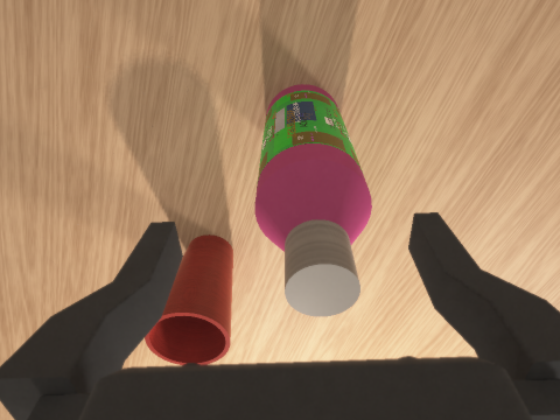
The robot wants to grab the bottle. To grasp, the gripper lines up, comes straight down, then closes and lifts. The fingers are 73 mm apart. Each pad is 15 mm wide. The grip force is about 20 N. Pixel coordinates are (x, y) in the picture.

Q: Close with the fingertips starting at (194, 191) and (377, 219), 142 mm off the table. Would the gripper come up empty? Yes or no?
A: Yes
